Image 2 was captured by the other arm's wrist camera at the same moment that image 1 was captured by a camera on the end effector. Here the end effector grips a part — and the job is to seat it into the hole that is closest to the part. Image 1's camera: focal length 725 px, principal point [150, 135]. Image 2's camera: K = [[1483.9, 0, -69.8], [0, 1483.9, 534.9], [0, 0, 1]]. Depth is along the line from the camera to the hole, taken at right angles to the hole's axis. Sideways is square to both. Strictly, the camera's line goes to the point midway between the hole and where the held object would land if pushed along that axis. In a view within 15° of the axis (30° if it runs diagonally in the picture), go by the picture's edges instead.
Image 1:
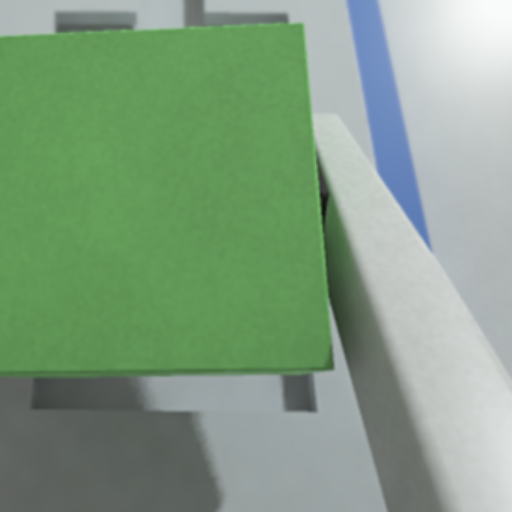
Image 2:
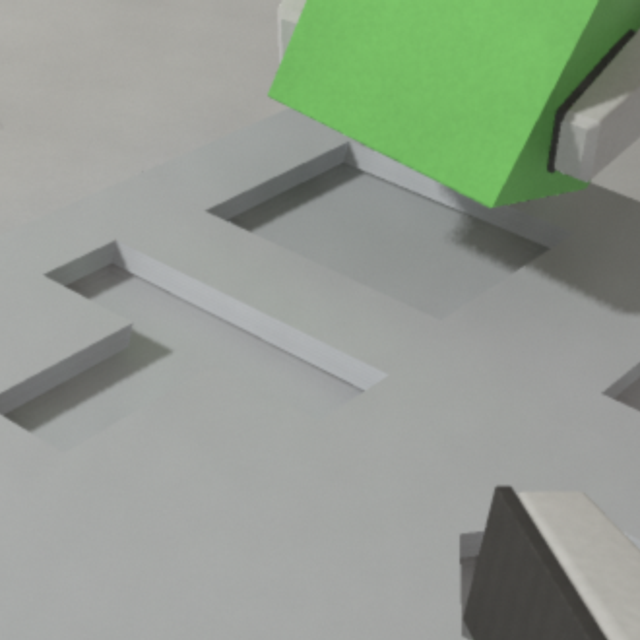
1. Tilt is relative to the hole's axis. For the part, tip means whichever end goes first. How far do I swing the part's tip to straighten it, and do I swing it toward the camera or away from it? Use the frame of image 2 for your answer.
11°, away from the camera
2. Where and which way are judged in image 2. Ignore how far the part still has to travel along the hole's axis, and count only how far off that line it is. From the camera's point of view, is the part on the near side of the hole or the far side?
The near side.
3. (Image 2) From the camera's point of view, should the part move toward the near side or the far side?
Toward the far side.
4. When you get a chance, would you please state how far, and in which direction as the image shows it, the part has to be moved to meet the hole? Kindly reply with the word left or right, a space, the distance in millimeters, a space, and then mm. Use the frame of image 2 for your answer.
left 2.3 mm
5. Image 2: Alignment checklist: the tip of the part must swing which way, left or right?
right
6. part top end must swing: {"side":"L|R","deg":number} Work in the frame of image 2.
{"side":"L","deg":9}
